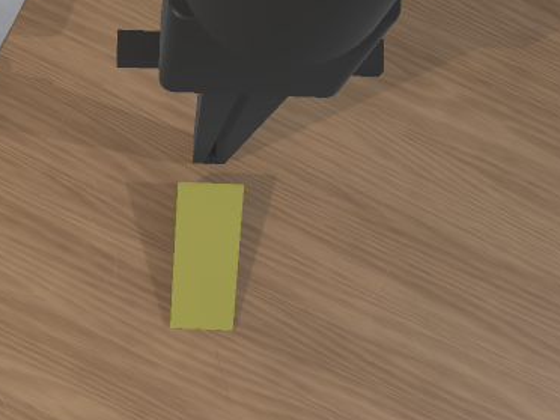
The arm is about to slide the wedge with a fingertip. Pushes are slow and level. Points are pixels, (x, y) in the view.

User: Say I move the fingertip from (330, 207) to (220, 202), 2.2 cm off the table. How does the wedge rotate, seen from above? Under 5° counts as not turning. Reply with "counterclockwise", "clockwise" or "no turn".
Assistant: counterclockwise
